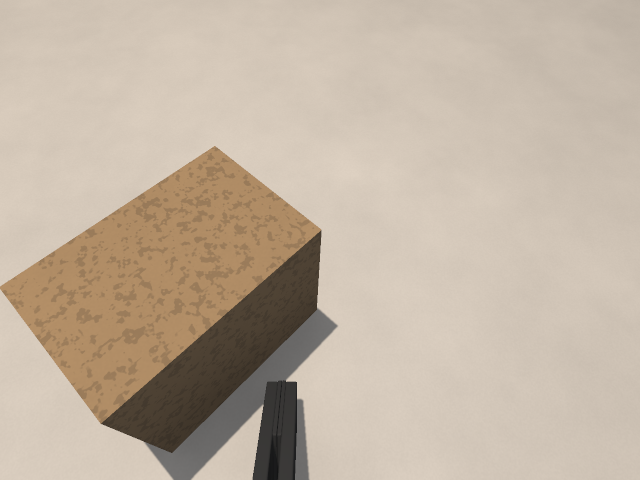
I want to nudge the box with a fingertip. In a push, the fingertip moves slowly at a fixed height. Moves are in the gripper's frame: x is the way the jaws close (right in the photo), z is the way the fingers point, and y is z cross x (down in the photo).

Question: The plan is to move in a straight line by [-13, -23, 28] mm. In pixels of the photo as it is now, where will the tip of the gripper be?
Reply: [254, 311]

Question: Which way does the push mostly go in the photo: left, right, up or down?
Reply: up

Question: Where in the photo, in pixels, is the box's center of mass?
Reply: [193, 301]

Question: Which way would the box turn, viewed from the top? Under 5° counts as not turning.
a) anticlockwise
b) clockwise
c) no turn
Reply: a

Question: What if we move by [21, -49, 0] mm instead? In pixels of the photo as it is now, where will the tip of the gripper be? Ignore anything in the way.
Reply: [344, 280]
